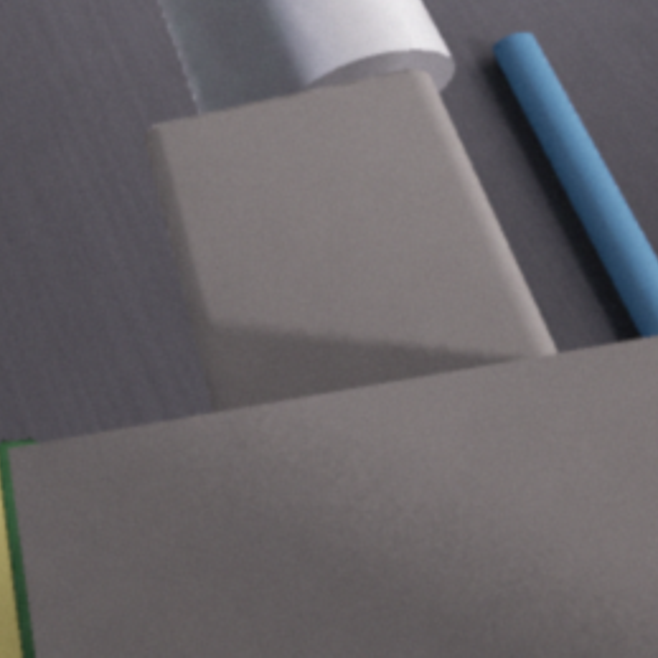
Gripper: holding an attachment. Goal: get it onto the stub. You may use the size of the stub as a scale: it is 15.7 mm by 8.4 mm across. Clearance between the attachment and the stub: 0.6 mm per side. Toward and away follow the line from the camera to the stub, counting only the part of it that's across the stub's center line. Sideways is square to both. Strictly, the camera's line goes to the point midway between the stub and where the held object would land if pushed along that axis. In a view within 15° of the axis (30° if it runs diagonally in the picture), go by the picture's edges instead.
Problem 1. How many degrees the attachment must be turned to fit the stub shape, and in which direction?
32° clockwise
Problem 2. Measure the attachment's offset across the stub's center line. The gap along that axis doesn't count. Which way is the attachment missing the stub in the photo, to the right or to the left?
It's missing it to the left.
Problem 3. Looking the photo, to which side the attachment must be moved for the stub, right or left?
Right
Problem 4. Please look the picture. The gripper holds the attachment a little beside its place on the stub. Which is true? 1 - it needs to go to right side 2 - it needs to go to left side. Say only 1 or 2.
1
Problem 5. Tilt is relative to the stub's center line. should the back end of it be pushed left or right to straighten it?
right
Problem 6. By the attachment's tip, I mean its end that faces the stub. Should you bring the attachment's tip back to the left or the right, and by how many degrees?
The left, 3°
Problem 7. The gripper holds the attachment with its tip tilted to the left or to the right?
The tip is tilted to the right.
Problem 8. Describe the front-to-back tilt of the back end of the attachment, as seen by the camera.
Leaning toward the camera
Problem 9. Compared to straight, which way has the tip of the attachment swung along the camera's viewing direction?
Away from the camera
